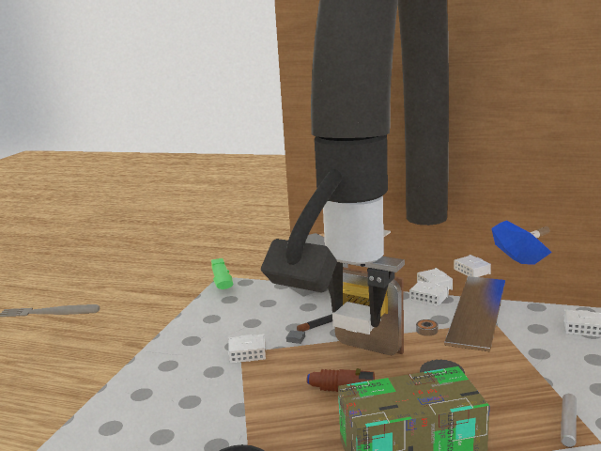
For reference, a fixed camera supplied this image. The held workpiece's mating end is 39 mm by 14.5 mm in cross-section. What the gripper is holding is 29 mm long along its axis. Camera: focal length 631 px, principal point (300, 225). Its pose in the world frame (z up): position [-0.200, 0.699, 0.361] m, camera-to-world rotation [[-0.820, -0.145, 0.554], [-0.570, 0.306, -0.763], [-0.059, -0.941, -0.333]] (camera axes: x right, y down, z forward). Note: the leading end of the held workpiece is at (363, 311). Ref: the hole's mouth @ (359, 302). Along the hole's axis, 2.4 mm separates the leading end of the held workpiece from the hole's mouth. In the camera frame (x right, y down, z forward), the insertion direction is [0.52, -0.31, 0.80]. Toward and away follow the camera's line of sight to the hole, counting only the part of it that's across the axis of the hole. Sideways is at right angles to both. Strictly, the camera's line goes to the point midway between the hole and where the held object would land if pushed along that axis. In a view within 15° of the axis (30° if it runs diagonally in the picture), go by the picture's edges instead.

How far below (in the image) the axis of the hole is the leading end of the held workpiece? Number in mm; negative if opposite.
8.9
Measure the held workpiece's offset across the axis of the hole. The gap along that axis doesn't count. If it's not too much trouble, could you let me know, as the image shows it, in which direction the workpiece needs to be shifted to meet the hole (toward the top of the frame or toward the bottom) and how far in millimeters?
Toward the top of the frame, 8.9 mm
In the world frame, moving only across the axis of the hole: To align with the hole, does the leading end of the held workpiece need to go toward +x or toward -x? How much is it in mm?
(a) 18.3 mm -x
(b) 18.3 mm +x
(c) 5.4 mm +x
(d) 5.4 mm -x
c
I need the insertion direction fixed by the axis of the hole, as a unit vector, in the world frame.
[0.06, -1.00, 0.00]
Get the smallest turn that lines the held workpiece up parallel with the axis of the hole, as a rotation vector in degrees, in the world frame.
[0, 0, 0]
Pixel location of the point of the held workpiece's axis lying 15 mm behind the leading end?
(356, 317)
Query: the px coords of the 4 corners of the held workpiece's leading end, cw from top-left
(346, 301), (380, 308), (380, 321), (346, 313)
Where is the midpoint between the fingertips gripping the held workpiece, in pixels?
(356, 321)
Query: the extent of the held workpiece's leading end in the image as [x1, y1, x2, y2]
[346, 301, 380, 321]
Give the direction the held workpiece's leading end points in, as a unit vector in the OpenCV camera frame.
[0.52, -0.31, 0.80]
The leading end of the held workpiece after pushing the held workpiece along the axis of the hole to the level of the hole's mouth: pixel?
(364, 310)
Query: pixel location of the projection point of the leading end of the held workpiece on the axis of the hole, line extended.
(358, 303)
